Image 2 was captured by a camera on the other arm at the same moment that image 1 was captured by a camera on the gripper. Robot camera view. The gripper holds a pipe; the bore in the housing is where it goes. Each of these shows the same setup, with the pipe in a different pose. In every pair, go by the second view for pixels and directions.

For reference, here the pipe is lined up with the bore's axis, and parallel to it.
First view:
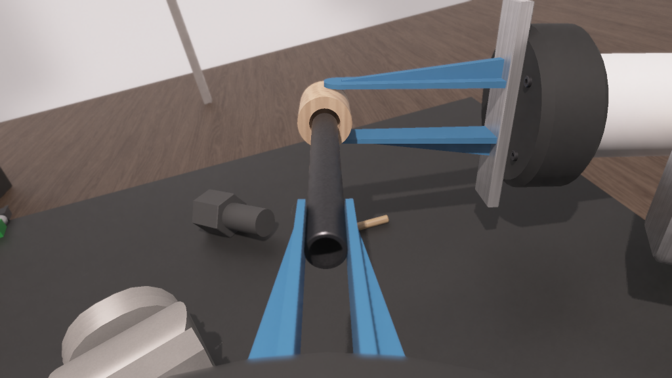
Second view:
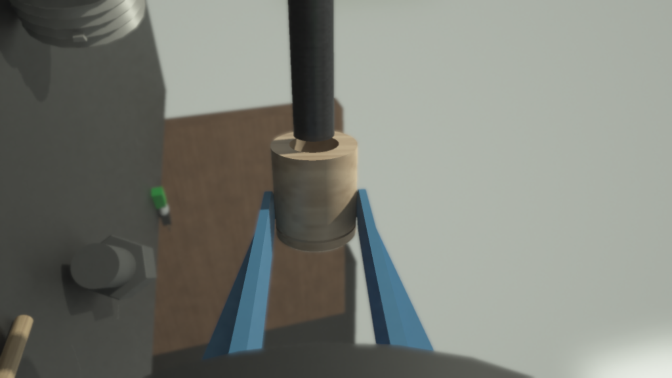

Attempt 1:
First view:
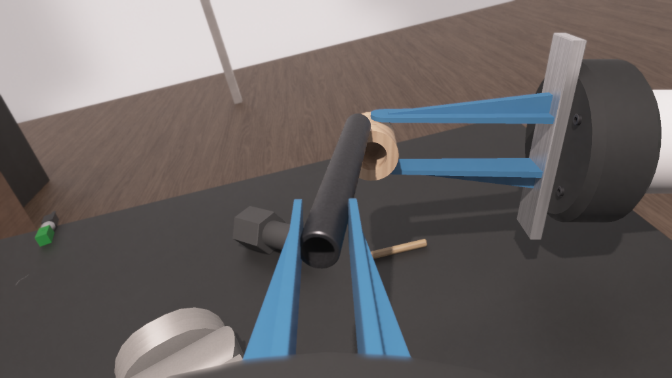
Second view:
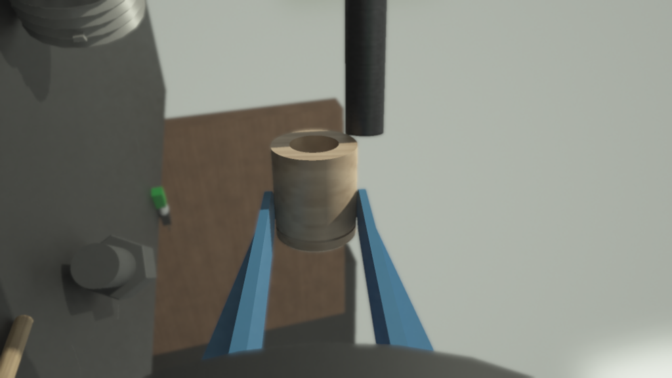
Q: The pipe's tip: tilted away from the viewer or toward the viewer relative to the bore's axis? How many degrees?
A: 6.3 degrees toward
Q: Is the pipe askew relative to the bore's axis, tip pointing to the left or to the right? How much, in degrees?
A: 0.4 degrees right
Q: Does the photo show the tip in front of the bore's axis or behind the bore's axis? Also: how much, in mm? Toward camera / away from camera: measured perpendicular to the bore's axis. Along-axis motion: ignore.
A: 7 mm behind
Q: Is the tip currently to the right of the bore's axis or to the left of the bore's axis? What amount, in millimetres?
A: 14 mm right
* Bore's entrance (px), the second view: [314, 143]
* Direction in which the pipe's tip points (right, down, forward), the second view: [0.01, 0.94, 0.33]

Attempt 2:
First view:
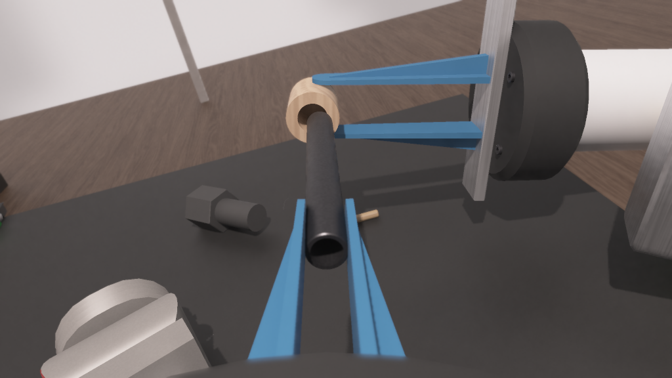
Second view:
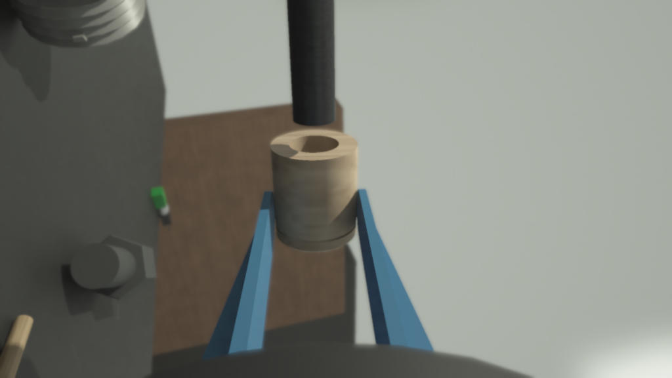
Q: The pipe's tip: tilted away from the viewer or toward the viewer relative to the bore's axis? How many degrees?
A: 1.1 degrees away
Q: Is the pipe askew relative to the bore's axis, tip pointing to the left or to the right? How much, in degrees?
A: 0.4 degrees right
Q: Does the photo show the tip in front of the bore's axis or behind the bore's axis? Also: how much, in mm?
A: 3 mm in front
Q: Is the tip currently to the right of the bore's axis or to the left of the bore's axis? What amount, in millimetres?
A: 0 mm
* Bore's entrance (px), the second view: [314, 143]
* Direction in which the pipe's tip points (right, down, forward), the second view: [0.01, 0.89, 0.45]

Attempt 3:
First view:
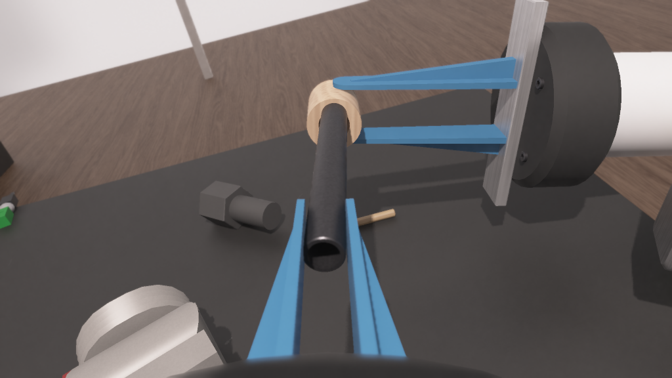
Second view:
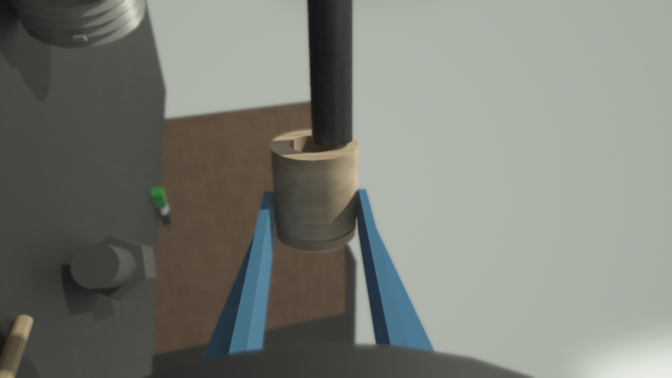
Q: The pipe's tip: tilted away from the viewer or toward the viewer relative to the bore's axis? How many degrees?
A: 2.5 degrees toward
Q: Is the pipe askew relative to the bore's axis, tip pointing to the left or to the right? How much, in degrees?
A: 0.5 degrees right
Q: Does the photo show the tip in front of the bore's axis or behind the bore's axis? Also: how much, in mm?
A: 0 mm
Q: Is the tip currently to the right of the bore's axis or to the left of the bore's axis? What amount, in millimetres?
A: 5 mm right
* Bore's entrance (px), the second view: [314, 143]
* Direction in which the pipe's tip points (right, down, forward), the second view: [0.01, 0.92, 0.40]

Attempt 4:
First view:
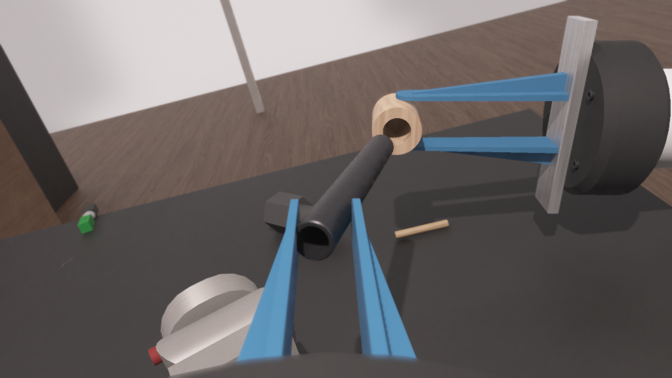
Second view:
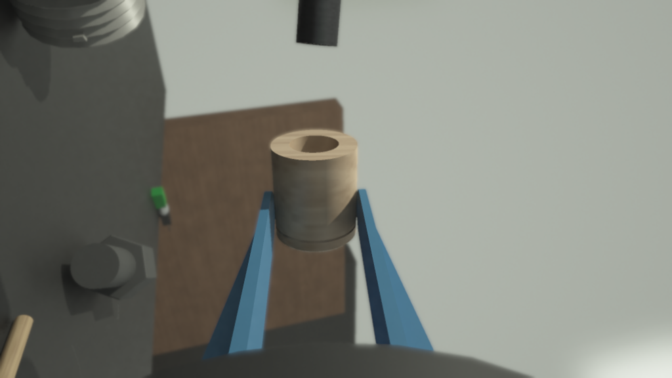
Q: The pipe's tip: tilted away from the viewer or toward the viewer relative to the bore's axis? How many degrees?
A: 11.0 degrees toward
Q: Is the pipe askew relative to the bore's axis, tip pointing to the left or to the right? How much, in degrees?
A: 5.6 degrees left
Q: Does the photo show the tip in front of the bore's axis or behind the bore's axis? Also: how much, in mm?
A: 8 mm behind
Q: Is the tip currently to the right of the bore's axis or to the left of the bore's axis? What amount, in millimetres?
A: 1 mm right
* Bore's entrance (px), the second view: [314, 143]
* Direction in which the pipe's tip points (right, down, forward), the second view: [-0.09, 0.96, 0.25]
